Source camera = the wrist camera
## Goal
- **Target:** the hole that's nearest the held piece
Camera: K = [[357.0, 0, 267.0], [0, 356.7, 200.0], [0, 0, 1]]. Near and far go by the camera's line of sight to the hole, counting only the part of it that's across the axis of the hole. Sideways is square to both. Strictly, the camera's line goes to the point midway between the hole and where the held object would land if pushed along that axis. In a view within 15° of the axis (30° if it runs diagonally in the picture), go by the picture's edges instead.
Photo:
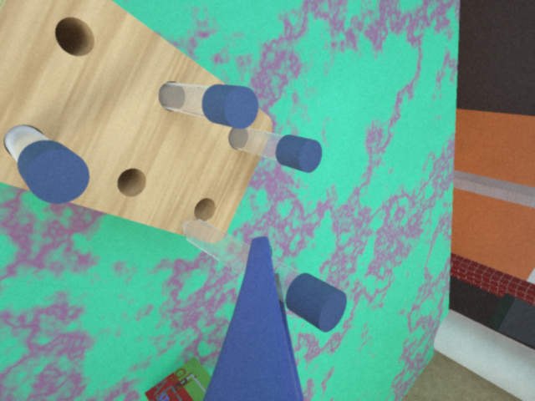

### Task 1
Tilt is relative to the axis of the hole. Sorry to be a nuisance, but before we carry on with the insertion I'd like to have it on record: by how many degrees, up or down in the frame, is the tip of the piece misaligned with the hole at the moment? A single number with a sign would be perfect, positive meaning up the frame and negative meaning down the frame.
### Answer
-2°
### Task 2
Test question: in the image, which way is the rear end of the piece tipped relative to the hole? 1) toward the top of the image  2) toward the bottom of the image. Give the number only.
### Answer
1
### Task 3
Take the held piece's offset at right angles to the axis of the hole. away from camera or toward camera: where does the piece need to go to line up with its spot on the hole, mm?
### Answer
away from camera, 6.0 mm
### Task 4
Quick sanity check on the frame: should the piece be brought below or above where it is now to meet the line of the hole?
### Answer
Above
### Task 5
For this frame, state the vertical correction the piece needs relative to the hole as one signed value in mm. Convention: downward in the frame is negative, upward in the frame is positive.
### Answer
+10.2 mm
